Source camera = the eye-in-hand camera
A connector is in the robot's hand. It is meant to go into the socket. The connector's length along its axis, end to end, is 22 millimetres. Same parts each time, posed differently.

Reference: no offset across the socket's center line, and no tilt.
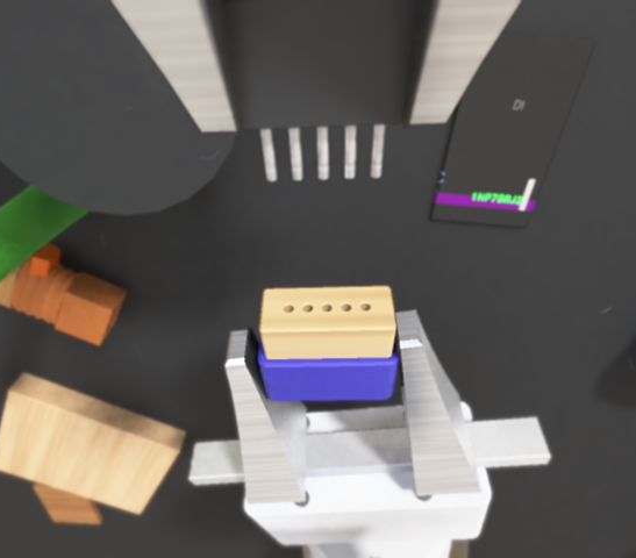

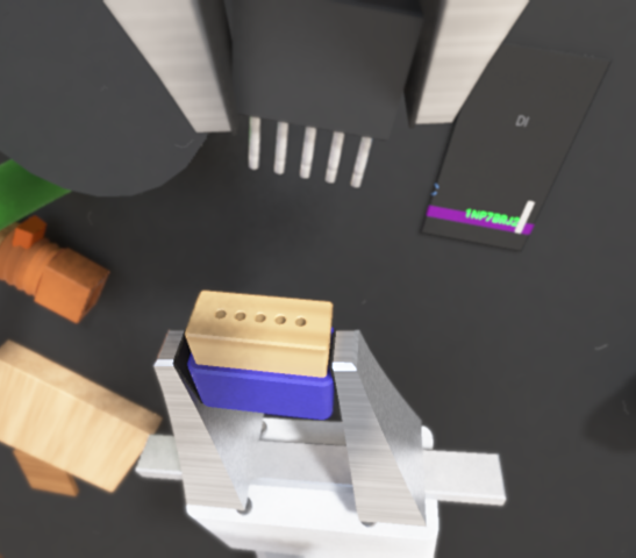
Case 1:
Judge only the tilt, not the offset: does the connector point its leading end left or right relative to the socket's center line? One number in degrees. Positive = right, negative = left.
-7

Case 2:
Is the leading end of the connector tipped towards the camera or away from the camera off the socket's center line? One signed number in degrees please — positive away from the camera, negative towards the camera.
2

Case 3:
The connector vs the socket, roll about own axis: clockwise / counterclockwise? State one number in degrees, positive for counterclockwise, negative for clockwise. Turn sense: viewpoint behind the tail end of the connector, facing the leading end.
0

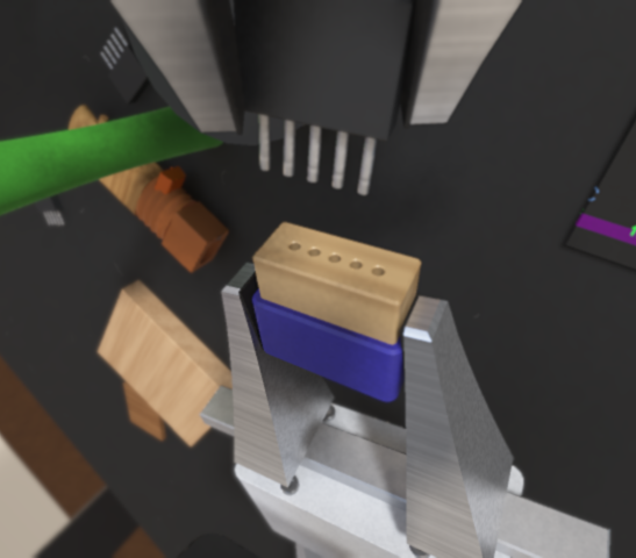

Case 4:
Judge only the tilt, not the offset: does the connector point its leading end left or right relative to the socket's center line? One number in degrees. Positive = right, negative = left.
-6

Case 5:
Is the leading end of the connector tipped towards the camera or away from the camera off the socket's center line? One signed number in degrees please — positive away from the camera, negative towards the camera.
-2

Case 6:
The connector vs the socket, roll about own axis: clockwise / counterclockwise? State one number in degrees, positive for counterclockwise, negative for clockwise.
6

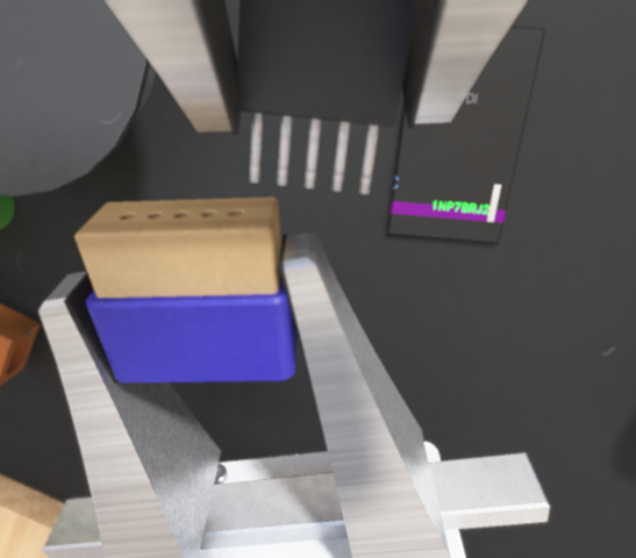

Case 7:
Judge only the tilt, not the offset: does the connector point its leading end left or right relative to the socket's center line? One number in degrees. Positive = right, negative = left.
-10

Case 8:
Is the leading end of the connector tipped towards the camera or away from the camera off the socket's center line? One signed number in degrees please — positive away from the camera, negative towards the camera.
-9

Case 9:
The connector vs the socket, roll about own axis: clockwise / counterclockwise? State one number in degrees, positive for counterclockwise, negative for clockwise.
-1

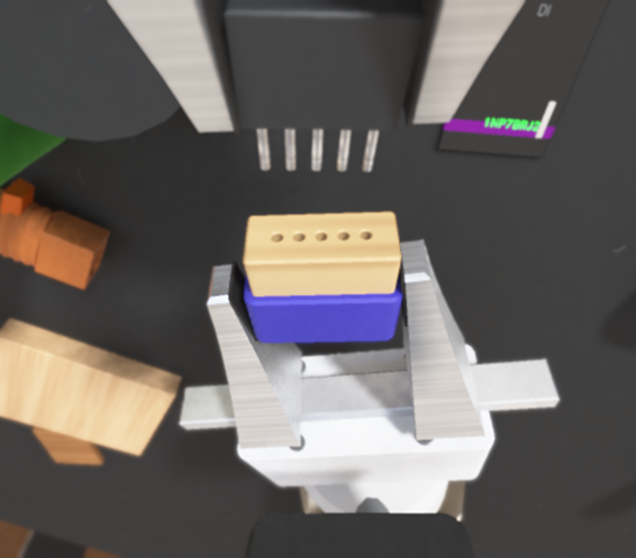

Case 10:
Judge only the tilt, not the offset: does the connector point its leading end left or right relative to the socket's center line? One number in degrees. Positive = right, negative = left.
-4

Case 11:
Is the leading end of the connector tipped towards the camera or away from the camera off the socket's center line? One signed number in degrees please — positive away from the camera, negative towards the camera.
6

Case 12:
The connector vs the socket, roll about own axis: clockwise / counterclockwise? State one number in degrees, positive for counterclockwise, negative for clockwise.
0

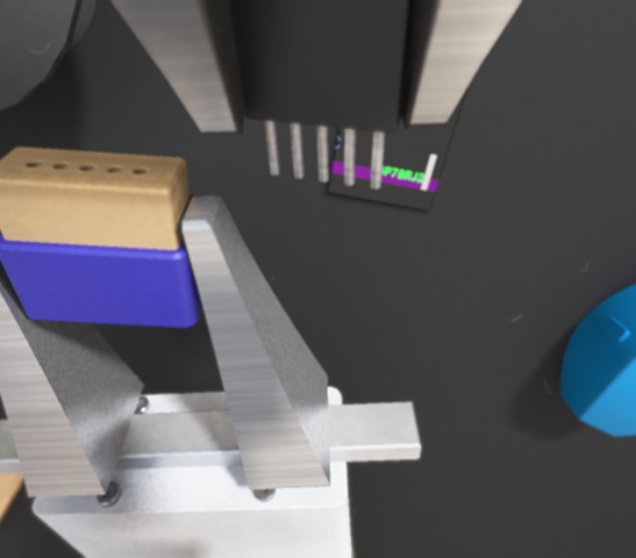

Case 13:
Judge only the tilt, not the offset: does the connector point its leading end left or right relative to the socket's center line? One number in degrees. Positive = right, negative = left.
7

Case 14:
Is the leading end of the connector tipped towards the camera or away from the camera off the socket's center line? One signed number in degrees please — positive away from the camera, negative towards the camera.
2

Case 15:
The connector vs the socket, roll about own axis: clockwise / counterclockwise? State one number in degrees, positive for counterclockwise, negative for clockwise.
-18

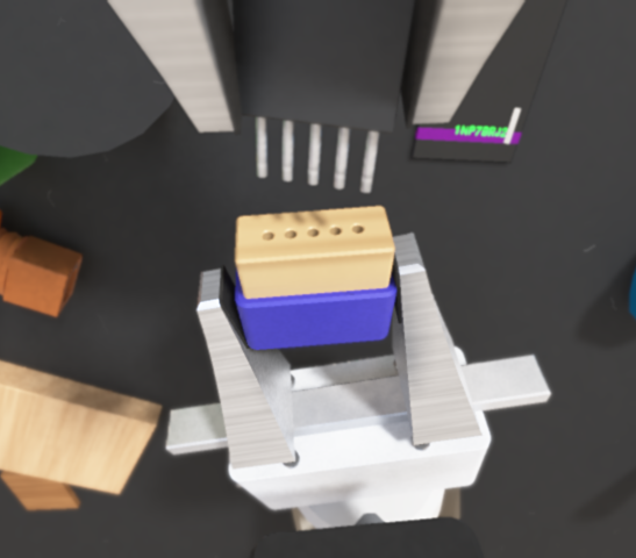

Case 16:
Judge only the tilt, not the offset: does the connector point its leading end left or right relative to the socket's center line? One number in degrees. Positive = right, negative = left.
-5

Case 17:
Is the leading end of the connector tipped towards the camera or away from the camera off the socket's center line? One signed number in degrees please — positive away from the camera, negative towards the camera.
-14

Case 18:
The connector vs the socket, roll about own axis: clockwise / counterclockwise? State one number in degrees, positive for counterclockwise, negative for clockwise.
-17

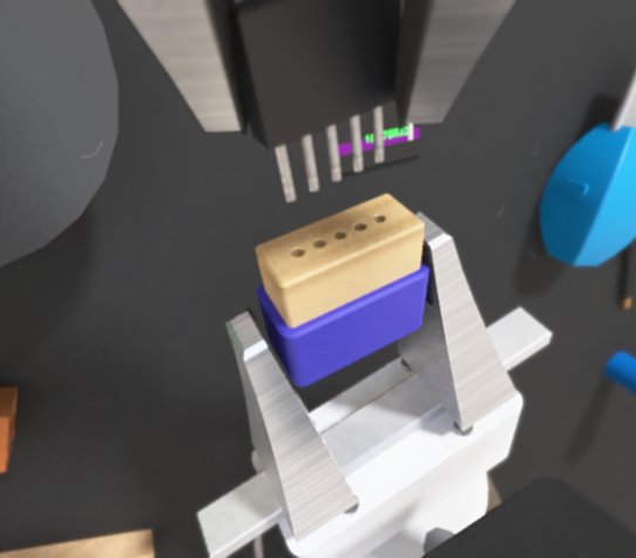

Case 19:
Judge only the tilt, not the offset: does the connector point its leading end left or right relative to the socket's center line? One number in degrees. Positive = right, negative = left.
3

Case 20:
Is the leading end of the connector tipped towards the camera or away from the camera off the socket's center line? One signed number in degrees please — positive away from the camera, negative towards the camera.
-2

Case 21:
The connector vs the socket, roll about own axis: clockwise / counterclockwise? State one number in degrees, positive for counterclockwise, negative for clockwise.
3
